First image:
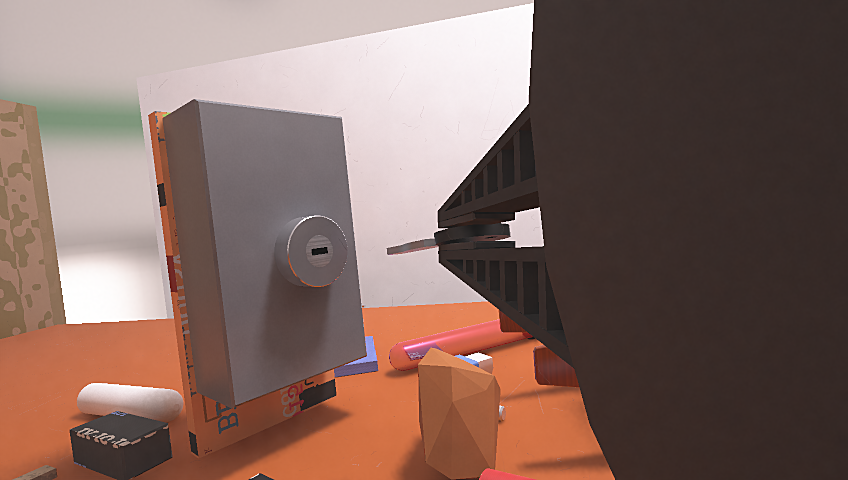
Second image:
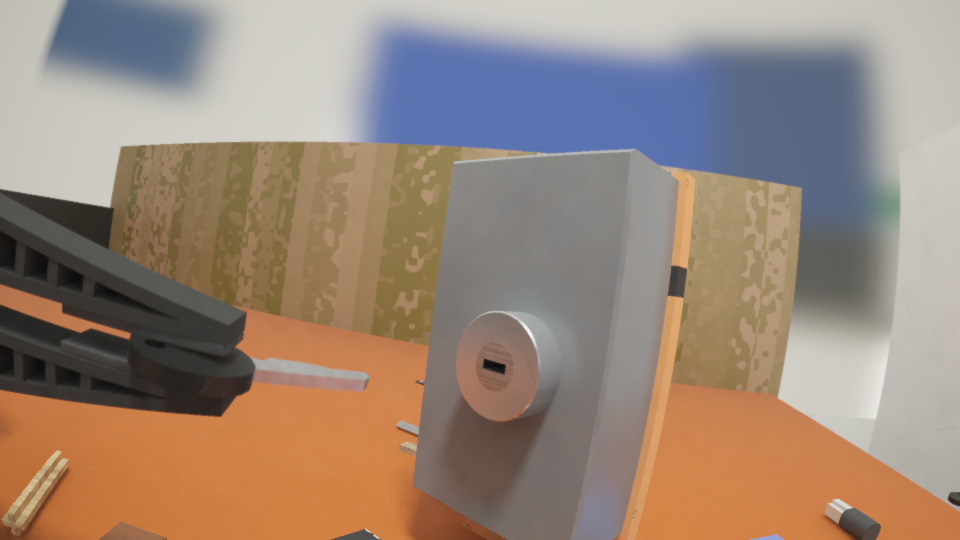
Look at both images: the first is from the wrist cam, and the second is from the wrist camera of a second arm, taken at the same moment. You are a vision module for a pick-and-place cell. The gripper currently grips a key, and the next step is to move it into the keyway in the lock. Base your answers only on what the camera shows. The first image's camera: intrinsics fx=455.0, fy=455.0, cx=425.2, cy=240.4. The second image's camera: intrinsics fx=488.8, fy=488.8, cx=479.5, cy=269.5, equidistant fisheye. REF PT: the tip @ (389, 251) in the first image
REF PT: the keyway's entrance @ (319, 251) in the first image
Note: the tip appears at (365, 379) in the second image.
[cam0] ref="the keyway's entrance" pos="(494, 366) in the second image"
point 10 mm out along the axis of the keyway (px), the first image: (333, 250)
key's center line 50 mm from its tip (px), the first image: (500, 229)
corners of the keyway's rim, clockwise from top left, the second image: (483, 358), (506, 364), (504, 375), (482, 368)
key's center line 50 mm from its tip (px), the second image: (133, 350)
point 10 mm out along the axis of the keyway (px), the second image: (469, 368)
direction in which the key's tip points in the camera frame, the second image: [0.66, 0.21, 0.72]
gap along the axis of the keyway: 43 mm
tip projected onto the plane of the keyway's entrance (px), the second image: (496, 370)
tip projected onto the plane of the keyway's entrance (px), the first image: (321, 253)
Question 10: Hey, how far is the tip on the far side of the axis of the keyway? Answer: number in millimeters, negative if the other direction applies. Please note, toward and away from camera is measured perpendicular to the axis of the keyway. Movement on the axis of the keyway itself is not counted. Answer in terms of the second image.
-1
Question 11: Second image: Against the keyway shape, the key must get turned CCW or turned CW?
CCW
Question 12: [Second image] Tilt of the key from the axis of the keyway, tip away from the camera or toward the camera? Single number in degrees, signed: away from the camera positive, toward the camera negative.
2
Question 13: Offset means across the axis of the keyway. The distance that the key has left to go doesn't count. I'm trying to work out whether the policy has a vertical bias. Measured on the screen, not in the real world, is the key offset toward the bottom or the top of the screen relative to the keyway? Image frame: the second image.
Bottom
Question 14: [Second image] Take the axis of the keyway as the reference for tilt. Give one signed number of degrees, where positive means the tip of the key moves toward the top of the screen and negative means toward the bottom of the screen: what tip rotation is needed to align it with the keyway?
6
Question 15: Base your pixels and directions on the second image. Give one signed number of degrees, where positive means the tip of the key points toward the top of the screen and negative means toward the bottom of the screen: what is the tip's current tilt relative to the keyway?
-6
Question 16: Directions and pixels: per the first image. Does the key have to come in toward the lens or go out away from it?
in
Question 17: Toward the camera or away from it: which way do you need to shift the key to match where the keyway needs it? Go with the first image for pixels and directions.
Toward
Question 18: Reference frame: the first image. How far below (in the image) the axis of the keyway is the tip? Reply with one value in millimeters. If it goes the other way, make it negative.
1
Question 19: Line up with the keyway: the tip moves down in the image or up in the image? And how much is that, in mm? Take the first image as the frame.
up, 1 mm
